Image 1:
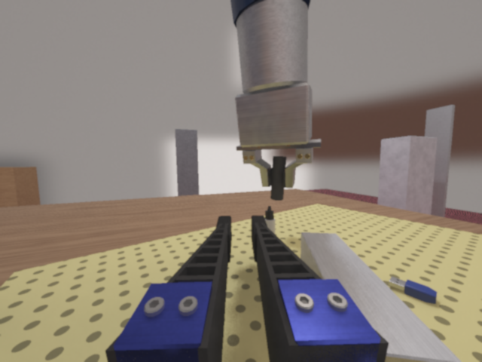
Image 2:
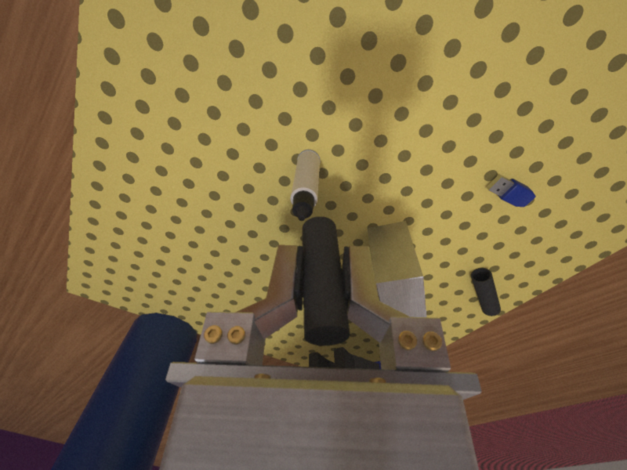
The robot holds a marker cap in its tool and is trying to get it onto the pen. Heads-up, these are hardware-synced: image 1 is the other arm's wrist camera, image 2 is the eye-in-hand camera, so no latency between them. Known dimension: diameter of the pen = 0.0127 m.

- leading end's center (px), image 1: (276, 198)
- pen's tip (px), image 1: (269, 206)
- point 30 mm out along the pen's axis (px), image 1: (269, 184)
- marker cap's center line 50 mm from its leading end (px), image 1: (279, 161)
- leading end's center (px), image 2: (319, 228)
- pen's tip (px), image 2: (301, 218)
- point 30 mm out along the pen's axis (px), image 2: (296, 258)
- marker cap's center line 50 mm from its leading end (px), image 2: (325, 321)
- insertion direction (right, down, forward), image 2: [0.04, -0.65, 0.76]
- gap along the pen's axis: 10.4 mm
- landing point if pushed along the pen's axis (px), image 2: (319, 216)
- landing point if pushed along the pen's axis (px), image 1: (276, 206)
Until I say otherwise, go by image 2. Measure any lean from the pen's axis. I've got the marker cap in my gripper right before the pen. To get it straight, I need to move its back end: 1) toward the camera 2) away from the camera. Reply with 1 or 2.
1
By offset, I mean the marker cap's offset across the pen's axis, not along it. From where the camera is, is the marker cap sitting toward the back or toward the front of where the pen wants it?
front
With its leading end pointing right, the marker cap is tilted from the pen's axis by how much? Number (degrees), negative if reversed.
-5.3
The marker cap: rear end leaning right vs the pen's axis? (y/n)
yes
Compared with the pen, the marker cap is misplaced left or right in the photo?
Right
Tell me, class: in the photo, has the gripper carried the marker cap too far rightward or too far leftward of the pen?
It has carried it too far rightward.
